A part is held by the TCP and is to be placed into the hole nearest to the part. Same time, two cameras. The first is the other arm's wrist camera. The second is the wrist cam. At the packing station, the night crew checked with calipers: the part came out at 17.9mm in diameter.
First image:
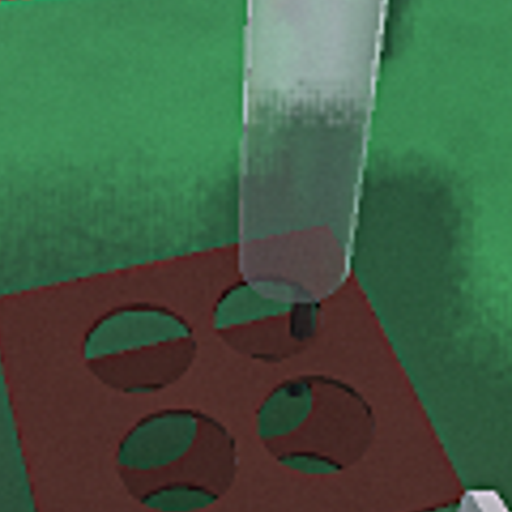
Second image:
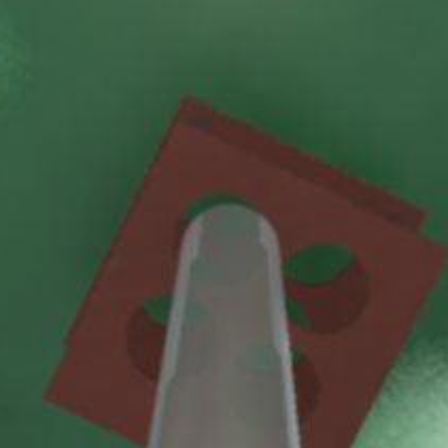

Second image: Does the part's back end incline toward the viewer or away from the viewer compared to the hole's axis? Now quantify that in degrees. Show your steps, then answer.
If it were straight, the part would be seen about 21° from end-on
It's seen about 21° from end-on
Its back end leans 21 - 21 = 0°
=> 0°
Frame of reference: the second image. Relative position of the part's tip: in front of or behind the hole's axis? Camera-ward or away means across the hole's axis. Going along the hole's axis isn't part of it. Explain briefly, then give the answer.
The second image: leading end at (230, 250), hole at (220, 239)
The first image: leading end at (293, 265), hole at (269, 316)
Let g be the gap along the axis, d the offset away from the second image's camera, and s the offset to the right in the second image
s ≈ 2.0 mm
In the second image it looks 1.9 mm out along the axis: 0.34 g + 0.94 d - 0.01 s = 1.9
In the first image it looks 8.5 mm out along the axis: 0.64 g - 0.56 d - 0.53 s = 8.5
Solving: g = 12.7 mm, d = -2.6 mm
=> In front
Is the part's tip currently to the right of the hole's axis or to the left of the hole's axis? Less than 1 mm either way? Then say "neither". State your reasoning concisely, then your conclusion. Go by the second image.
Leading end at (230, 250), hole at (220, 239)
Gap along the axis ≈ 12.7 mm
Pushed straight in, it lands at (230, 226)
Its miss has a component of 9.8 px to the right
Scale that way ≈ 5.01 px/mm
Offset = 9.8 / 5.01 = 2.0 mm
=> Right
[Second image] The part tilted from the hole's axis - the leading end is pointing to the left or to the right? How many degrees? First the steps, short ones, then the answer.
Leading end at (230, 250)
50 mm back along its center line: (225, 388)
If it were straight, that would be at (228, 388)
The difference has a component of 3.0 px to the left
At about 7.45 px/mm, that's 3.0 / 7.45 = 0.4 mm
Its back end leans asin(0.4 / 50) = 0° that way
=> 0°
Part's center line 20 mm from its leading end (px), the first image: (301, 174)
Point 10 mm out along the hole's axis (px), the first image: (272, 277)
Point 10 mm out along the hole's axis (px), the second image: (219, 258)
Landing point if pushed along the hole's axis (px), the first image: (288, 315)
